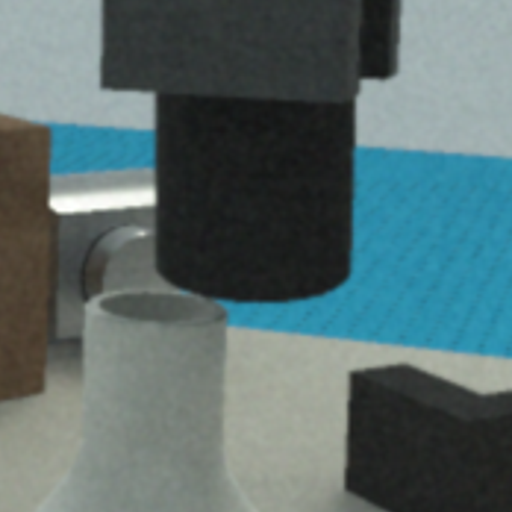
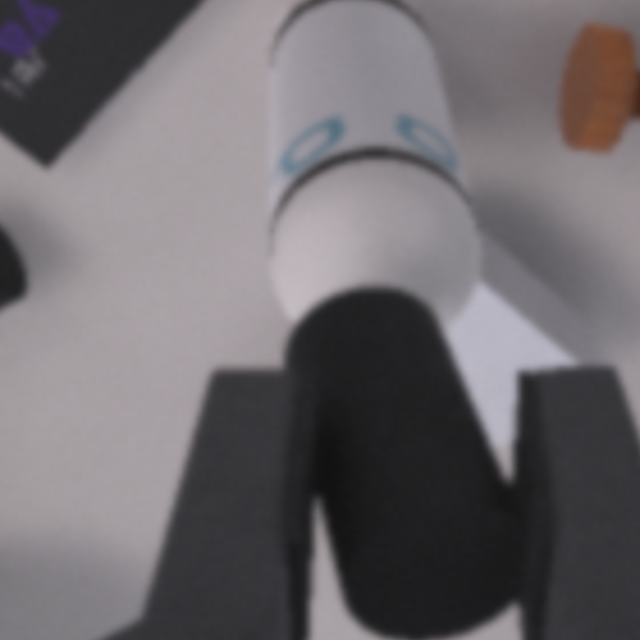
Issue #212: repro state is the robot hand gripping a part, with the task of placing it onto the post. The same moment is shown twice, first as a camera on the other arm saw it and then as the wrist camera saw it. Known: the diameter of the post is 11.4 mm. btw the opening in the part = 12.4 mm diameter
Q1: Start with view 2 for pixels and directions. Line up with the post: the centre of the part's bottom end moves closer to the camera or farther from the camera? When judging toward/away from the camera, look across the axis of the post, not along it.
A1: farther
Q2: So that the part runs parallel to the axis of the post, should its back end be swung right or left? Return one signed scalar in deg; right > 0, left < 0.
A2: -7
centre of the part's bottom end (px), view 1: x=252, y=269
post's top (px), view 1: x=156, y=306
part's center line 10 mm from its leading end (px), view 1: x=253, y=150
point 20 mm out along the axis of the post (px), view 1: x=163, y=61
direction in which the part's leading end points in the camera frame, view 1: [0.03, 0.97, 0.26]
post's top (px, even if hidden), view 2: x=392, y=387
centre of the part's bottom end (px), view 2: x=364, y=350
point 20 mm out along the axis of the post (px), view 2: x=409, y=519
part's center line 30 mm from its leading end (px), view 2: x=434, y=561
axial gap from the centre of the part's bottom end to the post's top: 3.1 mm
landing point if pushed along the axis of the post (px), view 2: x=362, y=332
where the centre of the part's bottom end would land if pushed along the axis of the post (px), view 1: x=250, y=306
